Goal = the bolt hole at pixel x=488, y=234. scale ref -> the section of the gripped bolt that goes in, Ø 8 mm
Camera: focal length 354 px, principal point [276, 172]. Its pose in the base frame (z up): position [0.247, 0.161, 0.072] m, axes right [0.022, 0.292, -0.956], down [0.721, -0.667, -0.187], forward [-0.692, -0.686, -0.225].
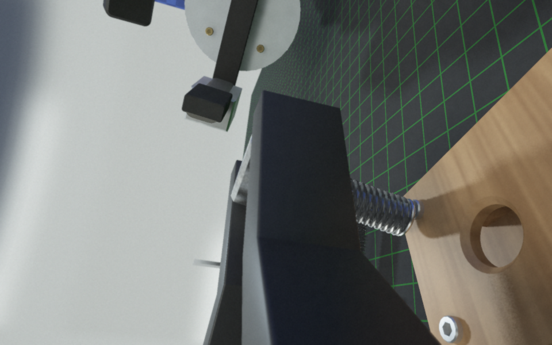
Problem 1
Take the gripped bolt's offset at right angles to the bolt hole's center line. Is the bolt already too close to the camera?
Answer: No

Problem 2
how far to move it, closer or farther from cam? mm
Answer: closer, 17.8 mm

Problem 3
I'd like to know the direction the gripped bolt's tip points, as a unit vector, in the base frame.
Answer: [0.18, -0.02, -0.98]

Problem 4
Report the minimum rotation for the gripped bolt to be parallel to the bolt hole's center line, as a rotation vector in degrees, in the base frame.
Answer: [1, 10, 0]

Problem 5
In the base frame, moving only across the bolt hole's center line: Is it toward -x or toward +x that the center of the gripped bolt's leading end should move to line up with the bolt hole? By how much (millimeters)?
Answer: +x, 11.9 mm

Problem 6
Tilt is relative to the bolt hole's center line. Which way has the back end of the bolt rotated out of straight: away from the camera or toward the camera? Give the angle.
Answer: Away from the camera, 5.8°

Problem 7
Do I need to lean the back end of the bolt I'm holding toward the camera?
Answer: Yes.

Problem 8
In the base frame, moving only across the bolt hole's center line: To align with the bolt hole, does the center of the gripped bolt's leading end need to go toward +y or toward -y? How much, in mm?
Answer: +y, 13.2 mm

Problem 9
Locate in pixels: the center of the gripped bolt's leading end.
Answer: [404, 217]

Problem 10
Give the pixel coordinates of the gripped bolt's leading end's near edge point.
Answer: [414, 219]

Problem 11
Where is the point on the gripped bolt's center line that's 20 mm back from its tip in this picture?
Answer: [311, 185]

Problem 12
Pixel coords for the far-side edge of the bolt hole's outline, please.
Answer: [464, 229]

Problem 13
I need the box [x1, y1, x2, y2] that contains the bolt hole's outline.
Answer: [464, 203, 517, 266]

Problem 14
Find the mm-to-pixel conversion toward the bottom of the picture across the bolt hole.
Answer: 6.6

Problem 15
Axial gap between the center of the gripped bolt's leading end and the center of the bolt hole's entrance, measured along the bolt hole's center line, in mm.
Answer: 2.7 mm

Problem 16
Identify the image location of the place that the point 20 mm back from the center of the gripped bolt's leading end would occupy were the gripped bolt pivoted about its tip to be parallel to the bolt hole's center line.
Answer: [310, 200]

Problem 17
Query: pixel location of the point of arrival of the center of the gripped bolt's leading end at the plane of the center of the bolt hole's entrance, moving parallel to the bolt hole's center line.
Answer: [416, 220]

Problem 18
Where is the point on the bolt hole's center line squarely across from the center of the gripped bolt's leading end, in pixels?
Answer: [473, 231]
